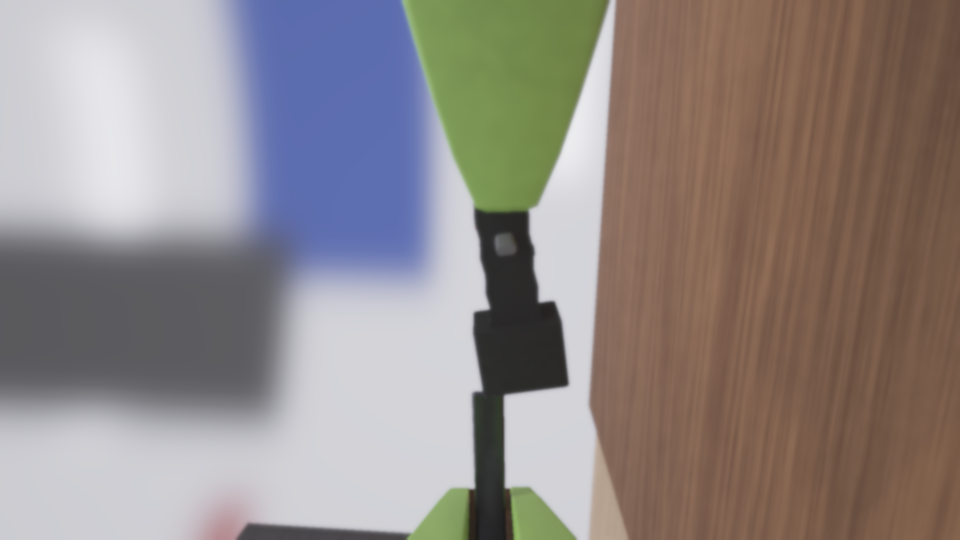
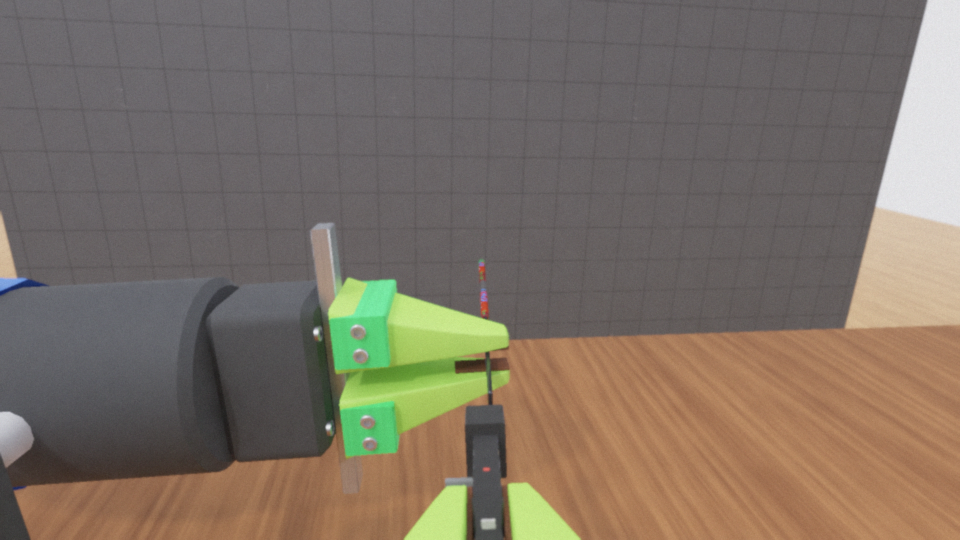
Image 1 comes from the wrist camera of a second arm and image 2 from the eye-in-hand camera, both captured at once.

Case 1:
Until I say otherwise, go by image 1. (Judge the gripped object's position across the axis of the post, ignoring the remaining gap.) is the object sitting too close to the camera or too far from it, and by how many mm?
too close to the camera, 2 mm
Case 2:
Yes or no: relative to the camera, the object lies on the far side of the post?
No
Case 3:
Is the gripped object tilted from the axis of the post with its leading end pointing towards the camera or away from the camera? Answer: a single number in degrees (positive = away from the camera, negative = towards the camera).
0
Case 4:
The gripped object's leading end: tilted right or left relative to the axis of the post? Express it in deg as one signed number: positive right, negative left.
7
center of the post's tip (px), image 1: (487, 391)
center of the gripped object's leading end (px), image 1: (524, 378)
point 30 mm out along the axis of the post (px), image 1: (484, 245)
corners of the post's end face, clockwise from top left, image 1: (471, 390), (504, 389), (504, 393), (471, 394)
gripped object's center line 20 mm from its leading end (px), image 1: (510, 280)
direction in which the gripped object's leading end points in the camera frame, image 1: [0.15, 0.94, 0.31]
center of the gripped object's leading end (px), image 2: (485, 430)
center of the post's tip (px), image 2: (490, 401)
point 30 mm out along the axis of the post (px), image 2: (494, 464)
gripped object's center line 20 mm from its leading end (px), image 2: (486, 465)
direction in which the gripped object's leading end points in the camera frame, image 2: [-0.01, -0.15, 0.99]
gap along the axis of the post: 4 mm
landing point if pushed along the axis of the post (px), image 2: (484, 423)
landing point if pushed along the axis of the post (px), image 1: (524, 396)
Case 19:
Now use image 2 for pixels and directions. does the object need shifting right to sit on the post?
yes
